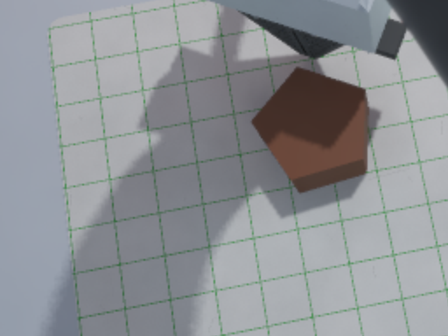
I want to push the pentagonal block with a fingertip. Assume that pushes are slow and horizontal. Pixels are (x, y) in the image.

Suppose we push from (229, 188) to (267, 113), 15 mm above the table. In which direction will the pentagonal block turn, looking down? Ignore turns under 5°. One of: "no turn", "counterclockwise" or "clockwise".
clockwise
